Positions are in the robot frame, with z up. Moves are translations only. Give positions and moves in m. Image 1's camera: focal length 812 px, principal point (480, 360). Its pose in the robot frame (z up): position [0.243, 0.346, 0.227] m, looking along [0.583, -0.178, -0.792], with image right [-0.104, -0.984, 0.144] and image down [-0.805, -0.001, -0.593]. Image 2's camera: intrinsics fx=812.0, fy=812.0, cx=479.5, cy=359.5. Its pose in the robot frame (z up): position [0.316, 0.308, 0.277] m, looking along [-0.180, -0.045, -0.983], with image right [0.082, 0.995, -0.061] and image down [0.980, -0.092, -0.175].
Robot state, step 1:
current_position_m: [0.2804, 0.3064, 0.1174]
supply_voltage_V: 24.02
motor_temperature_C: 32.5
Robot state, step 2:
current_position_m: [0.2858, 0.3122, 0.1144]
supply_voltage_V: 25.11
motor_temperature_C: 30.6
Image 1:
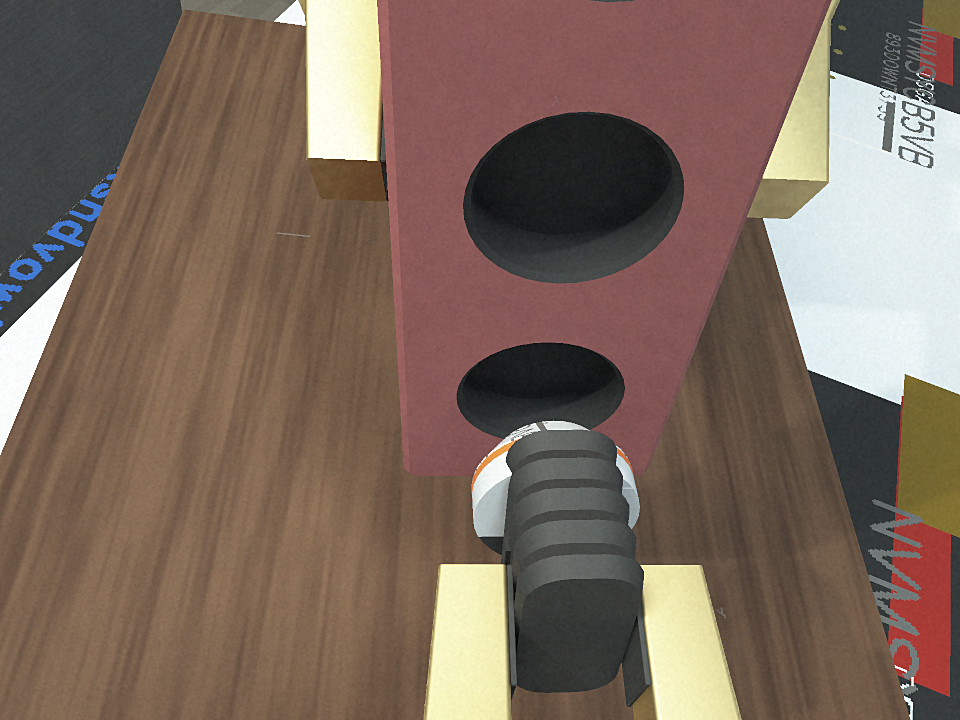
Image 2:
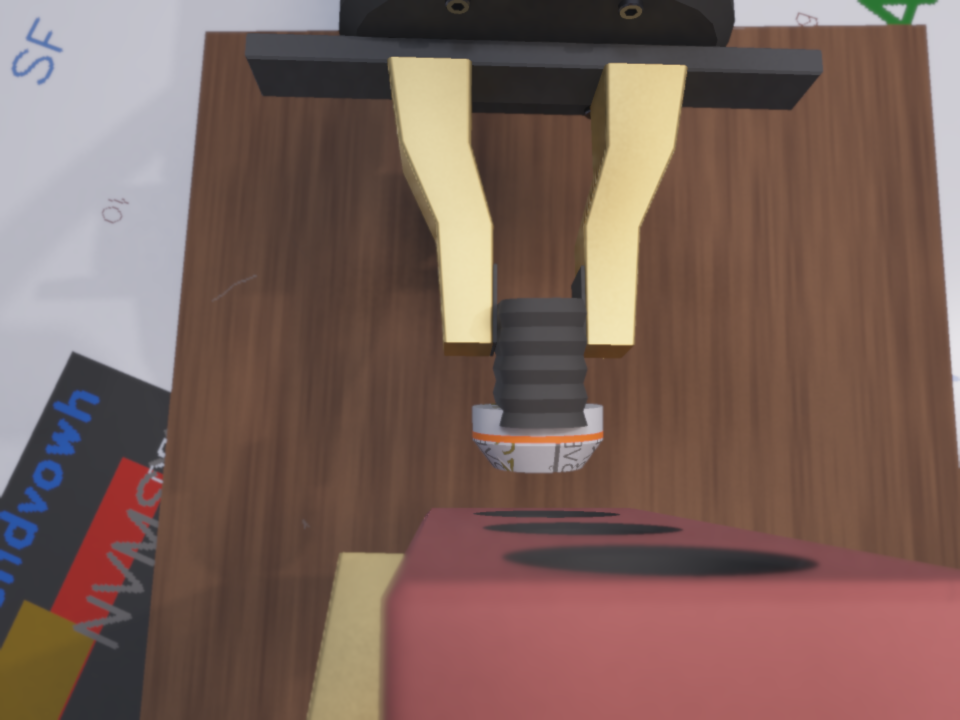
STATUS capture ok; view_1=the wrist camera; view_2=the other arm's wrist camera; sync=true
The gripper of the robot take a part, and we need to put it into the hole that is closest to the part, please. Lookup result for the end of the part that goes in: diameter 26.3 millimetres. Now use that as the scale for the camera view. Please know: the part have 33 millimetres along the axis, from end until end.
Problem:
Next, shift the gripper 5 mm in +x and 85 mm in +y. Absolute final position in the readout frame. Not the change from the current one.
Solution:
[0.2908, 0.3972, 0.1144]

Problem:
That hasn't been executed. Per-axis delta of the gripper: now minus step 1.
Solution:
[0.0054, 0.0058, -0.0030]

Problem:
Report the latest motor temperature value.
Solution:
30.6 C

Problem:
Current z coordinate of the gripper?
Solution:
0.1144 m
